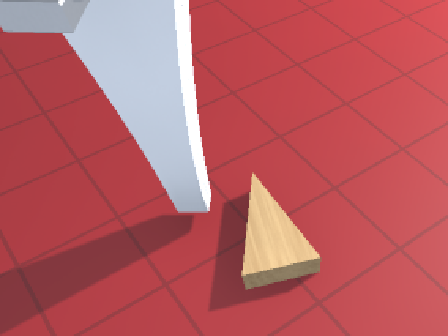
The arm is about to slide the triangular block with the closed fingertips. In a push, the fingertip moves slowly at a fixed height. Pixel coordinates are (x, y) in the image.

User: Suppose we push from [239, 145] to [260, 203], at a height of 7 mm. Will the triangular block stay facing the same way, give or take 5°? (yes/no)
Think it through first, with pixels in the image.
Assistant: In the image, it goes mostly down.
The center of mass is at [272, 239].
The push's line passes through the center of mass.
Pushing down, through the center of mass, slides it with almost no turn.
Answer: yes
